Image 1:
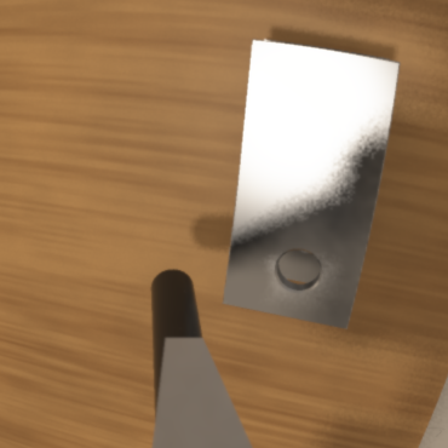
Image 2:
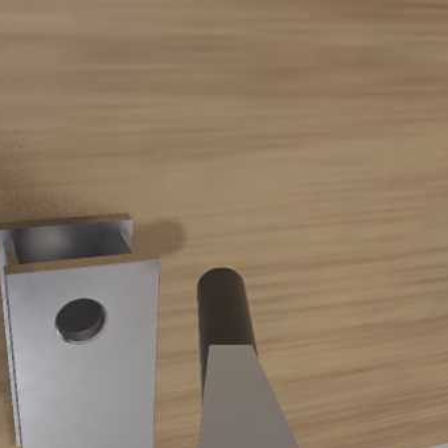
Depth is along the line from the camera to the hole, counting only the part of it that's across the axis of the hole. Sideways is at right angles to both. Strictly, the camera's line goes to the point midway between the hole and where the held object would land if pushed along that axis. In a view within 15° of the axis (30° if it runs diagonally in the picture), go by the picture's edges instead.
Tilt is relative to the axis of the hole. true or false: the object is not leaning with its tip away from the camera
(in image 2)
false

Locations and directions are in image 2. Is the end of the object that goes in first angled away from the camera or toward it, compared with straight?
away

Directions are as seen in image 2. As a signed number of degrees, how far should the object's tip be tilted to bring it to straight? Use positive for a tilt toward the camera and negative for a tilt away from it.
+10°

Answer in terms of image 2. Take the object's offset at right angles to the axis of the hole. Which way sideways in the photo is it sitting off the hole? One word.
right

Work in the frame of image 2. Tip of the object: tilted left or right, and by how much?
Right by 17°

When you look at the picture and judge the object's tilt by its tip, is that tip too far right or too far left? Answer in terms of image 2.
The tip is too far right.

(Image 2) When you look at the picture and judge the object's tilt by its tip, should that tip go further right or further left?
The tip should go further left.
